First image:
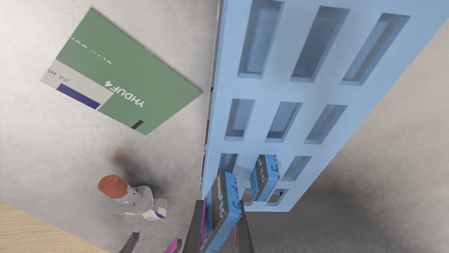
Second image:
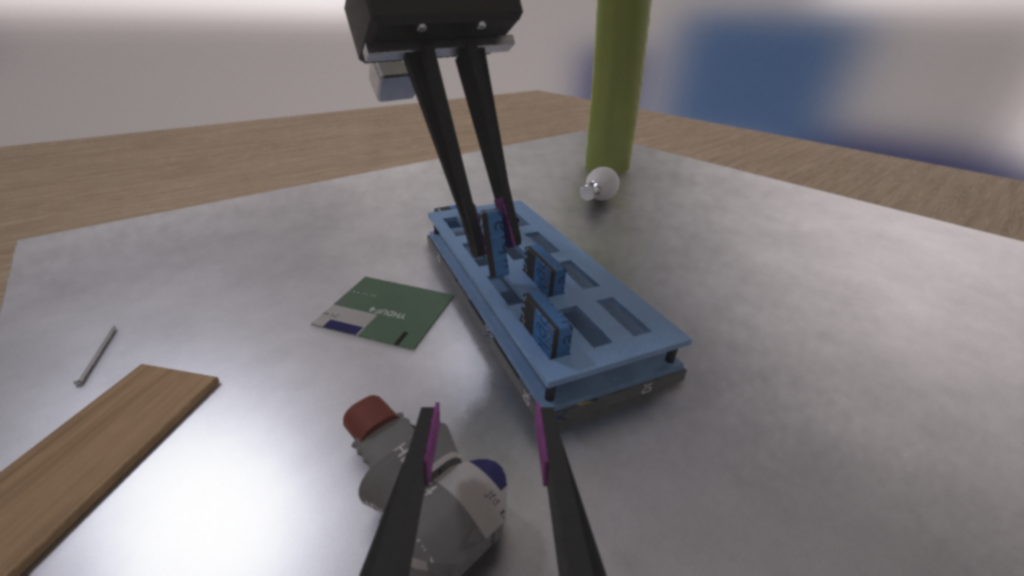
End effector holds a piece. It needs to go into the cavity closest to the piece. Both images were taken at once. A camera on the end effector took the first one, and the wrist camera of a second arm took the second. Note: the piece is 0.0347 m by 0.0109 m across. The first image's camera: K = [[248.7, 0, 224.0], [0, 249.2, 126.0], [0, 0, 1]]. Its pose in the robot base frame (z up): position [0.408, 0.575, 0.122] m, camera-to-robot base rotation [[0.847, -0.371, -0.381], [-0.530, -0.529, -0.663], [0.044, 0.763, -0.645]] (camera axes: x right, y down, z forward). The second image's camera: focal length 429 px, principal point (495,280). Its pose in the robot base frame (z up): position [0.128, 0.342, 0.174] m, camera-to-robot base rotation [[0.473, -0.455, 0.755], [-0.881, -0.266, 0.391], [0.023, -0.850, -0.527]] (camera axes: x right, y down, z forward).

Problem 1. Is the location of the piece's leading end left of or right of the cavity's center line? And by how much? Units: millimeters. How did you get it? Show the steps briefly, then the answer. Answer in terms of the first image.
Leading end at (217,190), cavity at (227,167)
Gap along the axis ≈ 16.2 mm
Pushed straight in, it lands at (216,169)
Its miss has a component of 10.4 px left
Scale that way ≈ 1.39 px/mm
Offset = 10.4 / 1.39 = 7.5 mm
Answer: 7.5 mm left
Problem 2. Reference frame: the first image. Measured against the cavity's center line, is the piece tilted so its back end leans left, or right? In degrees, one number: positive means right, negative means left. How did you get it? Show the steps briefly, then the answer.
Leading end at (217,190)
30 mm back along its center line: (219,227)
If it were straight, that would be at (218,236)
The difference has a component of 1.3 px right
At about 1.69 px/mm, that's 1.3 / 1.69 = 0.8 mm
Its back end leans asin(0.8 / 30) = 2° that way, so its leading end points left
Answer: 2
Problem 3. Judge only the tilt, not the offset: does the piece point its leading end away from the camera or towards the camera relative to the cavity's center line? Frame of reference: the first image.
away
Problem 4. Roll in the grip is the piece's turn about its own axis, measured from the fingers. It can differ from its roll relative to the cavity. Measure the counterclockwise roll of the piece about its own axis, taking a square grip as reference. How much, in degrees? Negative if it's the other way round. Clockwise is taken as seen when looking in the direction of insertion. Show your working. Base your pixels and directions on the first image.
Across its leading end, its midline runs from (210,188) to (223,192)
Square in the fingers, that would run from (210,190) to (224,190)
So it's rolled about 25° clockwise
Answer: -25
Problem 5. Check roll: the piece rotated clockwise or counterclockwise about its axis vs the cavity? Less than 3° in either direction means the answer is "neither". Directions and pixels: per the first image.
clockwise
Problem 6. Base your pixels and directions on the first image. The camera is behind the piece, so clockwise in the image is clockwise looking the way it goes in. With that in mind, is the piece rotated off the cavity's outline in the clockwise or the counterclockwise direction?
It's rotated off in the clockwise direction.
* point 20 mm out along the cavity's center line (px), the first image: (228,193)
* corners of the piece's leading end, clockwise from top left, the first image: (220,170), (233,174), (213,208), (201,205)
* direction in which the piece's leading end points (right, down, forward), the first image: [-0.06, -0.48, 0.87]
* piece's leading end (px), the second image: (498,270)
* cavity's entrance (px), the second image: (506,288)
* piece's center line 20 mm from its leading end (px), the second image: (493,237)
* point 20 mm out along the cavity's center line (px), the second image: (507,260)
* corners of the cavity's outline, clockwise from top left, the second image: (486,276), (503,272), (527,302), (509,306)
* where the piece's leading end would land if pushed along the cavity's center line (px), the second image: (497,293)
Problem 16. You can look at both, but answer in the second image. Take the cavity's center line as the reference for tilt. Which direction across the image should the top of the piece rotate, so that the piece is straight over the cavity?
Right
